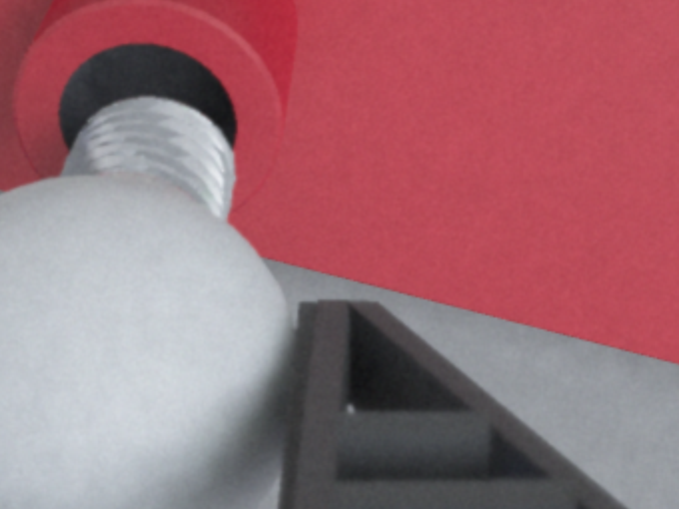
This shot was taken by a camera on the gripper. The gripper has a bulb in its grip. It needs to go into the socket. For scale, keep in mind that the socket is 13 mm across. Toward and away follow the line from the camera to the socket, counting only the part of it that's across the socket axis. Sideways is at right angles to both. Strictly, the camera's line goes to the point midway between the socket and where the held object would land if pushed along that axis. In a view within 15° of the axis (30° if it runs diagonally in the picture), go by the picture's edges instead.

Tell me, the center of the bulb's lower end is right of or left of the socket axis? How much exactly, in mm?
1.3 mm right
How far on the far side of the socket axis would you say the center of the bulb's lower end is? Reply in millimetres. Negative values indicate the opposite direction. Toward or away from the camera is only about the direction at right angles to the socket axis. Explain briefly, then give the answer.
Leading end at (154, 165), socket at (148, 122)
Gap along the axis ≈ 2.4 mm
Pushed straight in, it lands at (158, 149)
Its miss has a component of 22.5 px away from the camera
Scale that way ≈ 11.72 px/mm
Offset = 22.5 / 11.72 = 1.9 mm
Final answer: +1.9
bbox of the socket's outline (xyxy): [58, 42, 236, 198]
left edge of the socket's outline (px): (60, 96)
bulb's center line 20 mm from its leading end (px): (109, 319)
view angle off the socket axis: 29°
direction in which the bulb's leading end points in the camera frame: [-0.07, -0.50, 0.86]
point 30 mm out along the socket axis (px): (72, 362)
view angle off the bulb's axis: 30°
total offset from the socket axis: 2.3 mm
